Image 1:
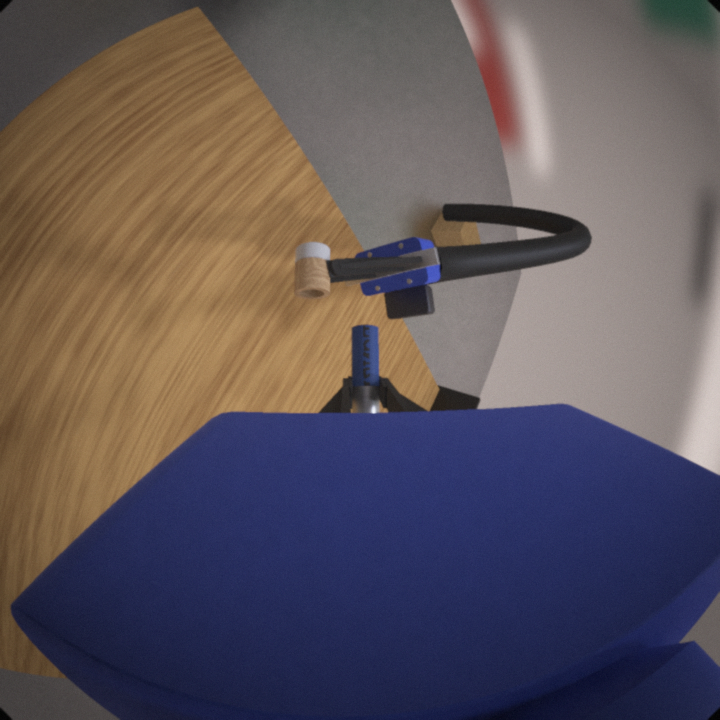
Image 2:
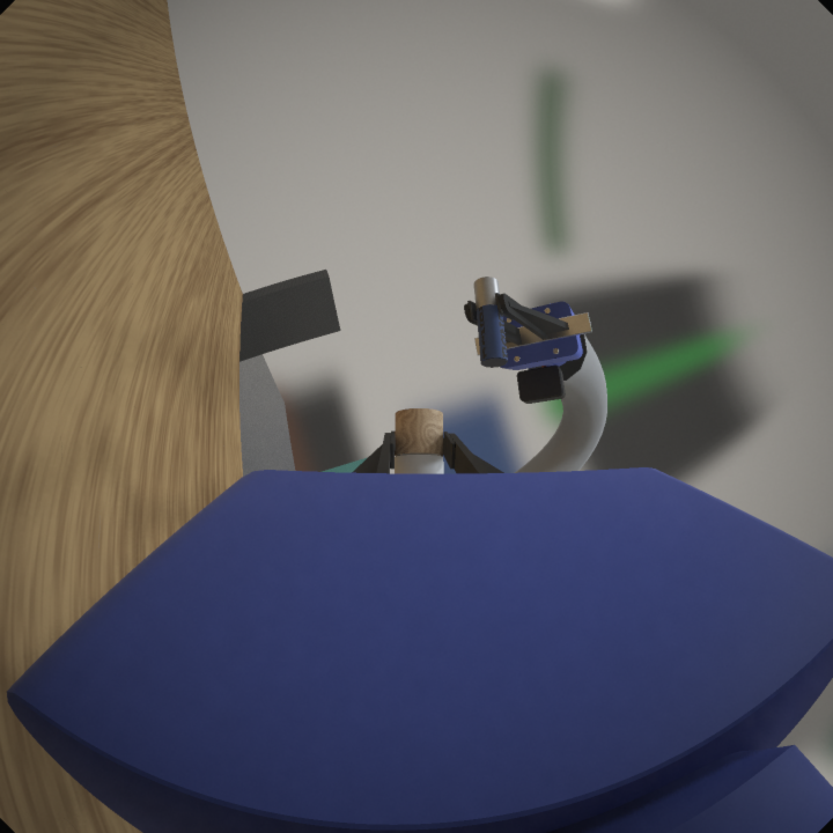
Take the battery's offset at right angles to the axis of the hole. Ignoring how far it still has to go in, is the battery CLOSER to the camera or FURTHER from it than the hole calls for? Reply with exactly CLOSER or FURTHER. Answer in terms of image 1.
CLOSER
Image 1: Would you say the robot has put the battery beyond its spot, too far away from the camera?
No
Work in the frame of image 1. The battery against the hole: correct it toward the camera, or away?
away
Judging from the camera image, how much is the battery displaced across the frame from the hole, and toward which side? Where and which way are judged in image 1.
30 mm toward the right
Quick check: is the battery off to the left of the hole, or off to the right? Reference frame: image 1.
It's off to the right.
